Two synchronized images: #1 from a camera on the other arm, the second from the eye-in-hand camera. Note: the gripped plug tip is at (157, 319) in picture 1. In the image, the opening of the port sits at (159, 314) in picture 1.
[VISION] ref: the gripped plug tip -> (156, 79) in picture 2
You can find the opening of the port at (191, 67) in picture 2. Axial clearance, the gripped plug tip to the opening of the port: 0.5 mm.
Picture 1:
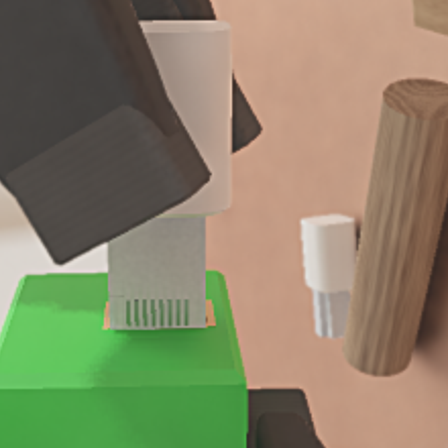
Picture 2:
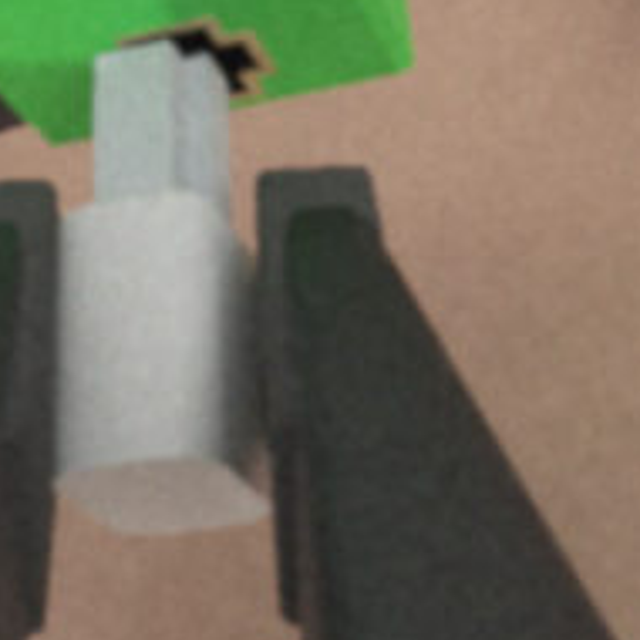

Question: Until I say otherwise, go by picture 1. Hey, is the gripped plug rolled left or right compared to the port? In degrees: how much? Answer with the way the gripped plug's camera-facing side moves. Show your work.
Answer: Across its tip, its midline runs from (111, 320) to (204, 319)
Matched to the port, that would run from (111, 320) to (204, 318)
So it's rolled about 1° left
Answer: Left, 1 degree
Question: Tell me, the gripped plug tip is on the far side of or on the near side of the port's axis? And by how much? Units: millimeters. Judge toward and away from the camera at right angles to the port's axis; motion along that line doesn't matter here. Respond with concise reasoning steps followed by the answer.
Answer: Picture 1: tip at (157, 319), port at (159, 314)
Picture 2: tip at (156, 79), port at (191, 67)
Let g be the gap along the axis, d the offset away from picture 1's camera, and s the offset to the right in picture 1
s ≈ -0.2 mm
In picture 1 it looks -0.7 mm out along the axis: 0.93 g + 0.38 d = -0.7
In picture 2 it looks -3.1 mm across the axis (right is positive): 0.94 d + 0.33 s = -3.1
Solving: g = 0.6 mm, d = -3.2 mm
Answer: Near side, 3.2 mm
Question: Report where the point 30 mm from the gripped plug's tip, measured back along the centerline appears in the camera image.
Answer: (153, 77)
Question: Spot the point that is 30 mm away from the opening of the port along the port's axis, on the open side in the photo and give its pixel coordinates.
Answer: (154, 77)
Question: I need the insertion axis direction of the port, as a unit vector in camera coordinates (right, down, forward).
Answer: [0.02, 0.94, 0.33]
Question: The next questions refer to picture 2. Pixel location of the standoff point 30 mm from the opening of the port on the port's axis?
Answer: (203, 409)
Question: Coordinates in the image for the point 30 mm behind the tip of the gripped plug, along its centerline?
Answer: (162, 422)
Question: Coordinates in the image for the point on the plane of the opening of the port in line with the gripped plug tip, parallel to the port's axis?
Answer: (156, 74)
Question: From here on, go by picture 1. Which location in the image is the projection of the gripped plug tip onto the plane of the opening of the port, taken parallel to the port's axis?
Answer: (158, 323)
